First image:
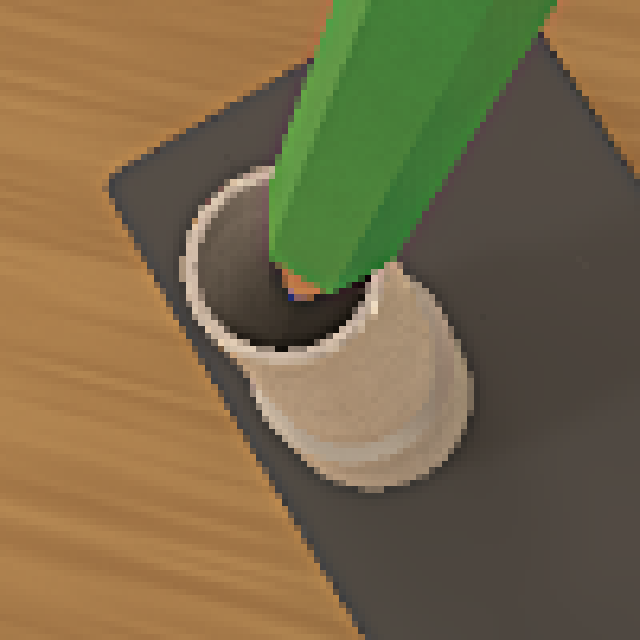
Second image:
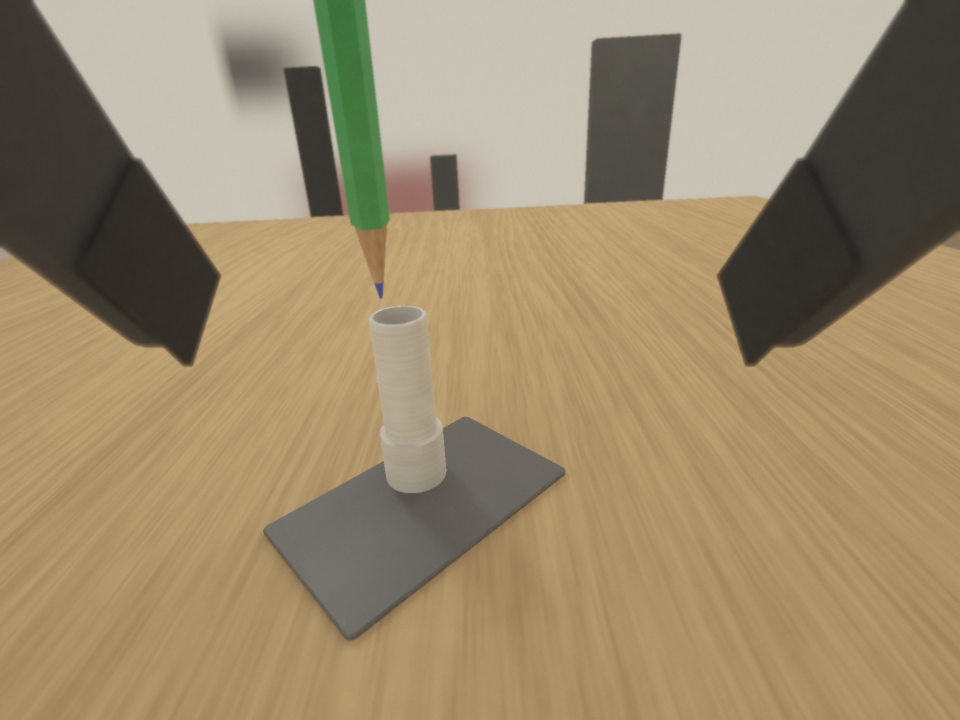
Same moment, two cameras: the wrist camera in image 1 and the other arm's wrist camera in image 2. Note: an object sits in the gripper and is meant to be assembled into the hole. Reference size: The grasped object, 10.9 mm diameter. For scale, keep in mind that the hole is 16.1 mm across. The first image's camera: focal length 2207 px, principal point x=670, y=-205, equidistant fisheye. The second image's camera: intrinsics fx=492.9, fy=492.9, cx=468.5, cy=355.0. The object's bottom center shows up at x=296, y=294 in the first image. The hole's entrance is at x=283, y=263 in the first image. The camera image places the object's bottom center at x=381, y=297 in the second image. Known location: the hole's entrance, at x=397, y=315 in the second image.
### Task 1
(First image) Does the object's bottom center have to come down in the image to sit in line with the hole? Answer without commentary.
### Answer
no
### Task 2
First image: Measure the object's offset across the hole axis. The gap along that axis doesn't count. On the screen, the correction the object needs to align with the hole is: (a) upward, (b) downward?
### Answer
(a) upward
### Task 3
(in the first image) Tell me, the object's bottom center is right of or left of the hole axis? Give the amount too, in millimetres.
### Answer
right, 2.5 mm
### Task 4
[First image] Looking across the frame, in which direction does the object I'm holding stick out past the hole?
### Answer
To the right.
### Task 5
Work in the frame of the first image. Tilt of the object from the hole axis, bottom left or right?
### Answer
left
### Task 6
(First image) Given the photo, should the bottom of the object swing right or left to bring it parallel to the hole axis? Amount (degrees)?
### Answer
right, 15°
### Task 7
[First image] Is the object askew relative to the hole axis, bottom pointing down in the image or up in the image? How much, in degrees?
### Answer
0°
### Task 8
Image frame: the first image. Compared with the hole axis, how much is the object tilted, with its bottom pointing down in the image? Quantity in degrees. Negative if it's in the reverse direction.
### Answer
0
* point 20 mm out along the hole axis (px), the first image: x=243, y=204
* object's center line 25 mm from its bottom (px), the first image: x=329, y=224
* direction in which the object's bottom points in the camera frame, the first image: [-0.26, 0.42, 0.87]
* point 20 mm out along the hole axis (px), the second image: x=390, y=254
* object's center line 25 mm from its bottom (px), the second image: x=370, y=222
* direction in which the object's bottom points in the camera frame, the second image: [0.00, 0.76, 0.65]
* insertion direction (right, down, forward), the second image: [0.05, 0.90, 0.43]
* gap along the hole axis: 7.3 mm
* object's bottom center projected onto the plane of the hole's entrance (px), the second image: x=383, y=319
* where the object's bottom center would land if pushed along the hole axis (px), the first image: x=309, y=313
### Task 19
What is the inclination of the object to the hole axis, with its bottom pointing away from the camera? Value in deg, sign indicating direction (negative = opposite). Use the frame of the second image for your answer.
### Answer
+15
